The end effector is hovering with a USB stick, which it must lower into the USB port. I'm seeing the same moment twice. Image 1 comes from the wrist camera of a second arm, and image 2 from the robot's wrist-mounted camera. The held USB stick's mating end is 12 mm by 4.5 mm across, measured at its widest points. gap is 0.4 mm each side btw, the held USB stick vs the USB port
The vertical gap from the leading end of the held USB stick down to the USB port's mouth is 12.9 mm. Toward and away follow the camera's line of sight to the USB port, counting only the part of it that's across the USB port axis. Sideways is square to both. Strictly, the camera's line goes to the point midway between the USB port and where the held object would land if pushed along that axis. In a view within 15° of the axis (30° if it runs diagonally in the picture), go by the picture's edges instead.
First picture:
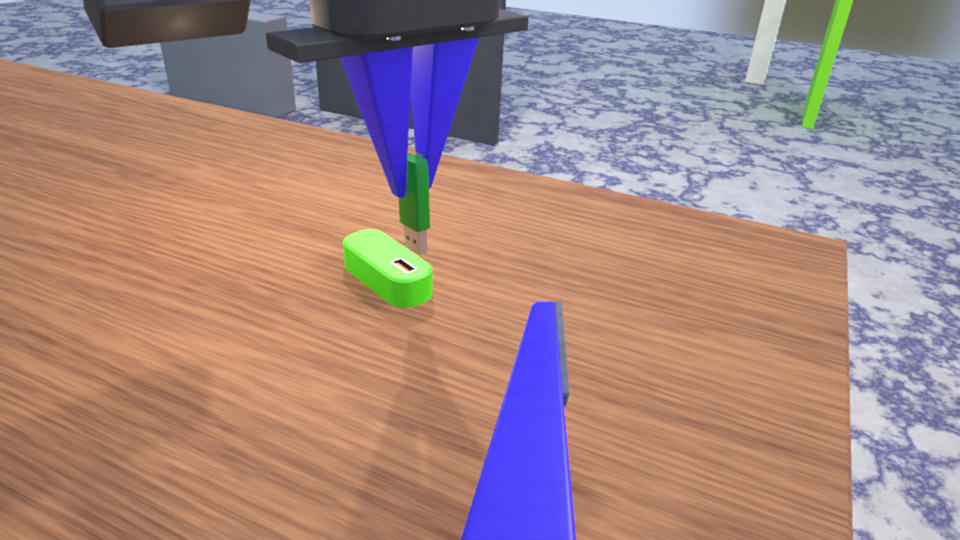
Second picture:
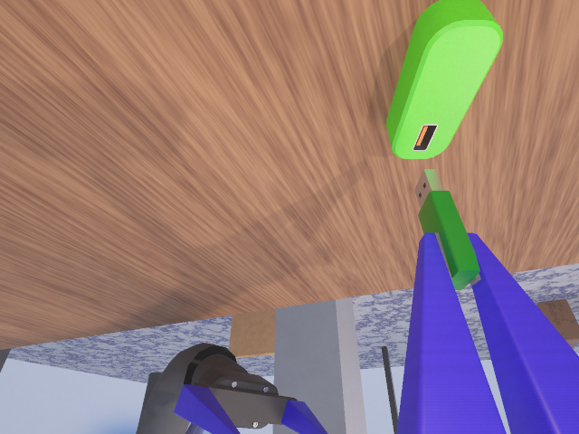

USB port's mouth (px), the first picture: [403, 265]
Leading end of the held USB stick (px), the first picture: [415, 249]
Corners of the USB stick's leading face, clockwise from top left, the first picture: [404, 246], [412, 243], [427, 252], [419, 255]
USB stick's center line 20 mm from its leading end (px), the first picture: [414, 209]
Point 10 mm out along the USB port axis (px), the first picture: [403, 247]
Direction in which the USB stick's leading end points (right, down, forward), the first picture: [-0.01, 0.88, 0.47]
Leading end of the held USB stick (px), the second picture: [424, 179]
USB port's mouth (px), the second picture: [424, 138]
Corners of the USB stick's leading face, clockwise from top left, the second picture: [423, 168], [435, 168], [425, 190], [414, 190]
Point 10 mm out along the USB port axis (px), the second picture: [430, 156]
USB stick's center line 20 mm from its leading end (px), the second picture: [439, 220]
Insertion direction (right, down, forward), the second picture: [0.00, -0.83, 0.56]
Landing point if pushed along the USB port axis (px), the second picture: [417, 155]
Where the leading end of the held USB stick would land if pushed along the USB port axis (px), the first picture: [416, 273]
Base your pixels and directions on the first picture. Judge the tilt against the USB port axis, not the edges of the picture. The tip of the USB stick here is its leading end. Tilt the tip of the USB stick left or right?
Left
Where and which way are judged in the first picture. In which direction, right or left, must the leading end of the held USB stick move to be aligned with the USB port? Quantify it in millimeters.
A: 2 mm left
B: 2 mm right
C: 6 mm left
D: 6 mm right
C
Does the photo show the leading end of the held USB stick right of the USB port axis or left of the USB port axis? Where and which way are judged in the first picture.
Right
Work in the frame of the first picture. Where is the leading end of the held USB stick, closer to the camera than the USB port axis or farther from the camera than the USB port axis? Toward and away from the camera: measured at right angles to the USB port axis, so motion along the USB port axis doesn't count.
Closer
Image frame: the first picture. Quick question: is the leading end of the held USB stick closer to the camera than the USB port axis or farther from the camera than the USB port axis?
Closer
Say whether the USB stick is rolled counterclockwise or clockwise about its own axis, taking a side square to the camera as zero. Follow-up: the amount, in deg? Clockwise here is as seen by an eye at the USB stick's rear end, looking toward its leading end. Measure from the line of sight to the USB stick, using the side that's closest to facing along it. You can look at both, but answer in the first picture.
35° counterclockwise
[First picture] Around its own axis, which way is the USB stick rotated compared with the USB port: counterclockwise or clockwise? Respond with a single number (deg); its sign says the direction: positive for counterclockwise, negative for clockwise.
0
